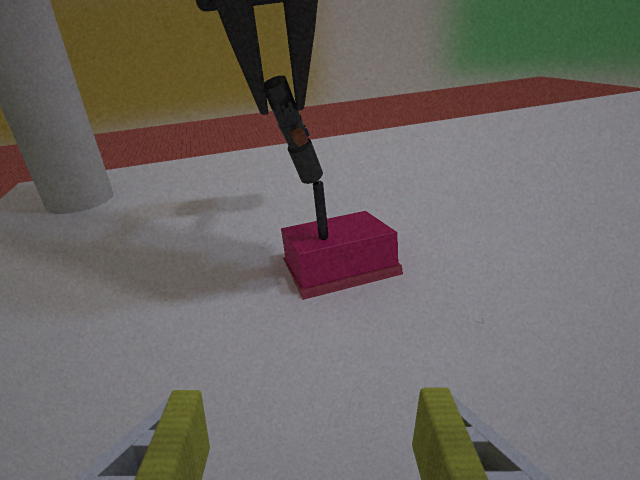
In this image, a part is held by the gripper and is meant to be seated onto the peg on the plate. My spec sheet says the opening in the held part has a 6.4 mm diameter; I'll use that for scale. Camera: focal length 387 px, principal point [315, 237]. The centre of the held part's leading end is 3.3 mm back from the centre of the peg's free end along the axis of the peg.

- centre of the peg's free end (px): [317, 181]
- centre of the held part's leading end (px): [311, 176]
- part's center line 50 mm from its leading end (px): [278, 94]
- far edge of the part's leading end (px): [310, 169]
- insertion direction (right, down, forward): [0.11, 0.92, 0.38]
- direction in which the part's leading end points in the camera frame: [0.30, 0.66, 0.69]
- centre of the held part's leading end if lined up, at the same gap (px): [317, 175]
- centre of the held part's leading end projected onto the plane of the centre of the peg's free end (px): [312, 182]

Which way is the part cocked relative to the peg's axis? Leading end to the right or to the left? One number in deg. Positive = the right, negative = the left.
12.7

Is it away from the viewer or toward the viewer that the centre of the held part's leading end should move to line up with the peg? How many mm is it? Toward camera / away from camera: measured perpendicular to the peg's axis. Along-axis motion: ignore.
Unclear from this view: probably between 7.0 mm toward and 3.0 mm away. A closer look or another angle would help.

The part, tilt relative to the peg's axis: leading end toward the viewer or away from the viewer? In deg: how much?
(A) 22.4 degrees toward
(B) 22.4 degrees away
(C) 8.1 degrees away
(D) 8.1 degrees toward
B

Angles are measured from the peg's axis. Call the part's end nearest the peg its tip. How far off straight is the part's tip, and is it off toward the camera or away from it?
22.4°, away from the camera
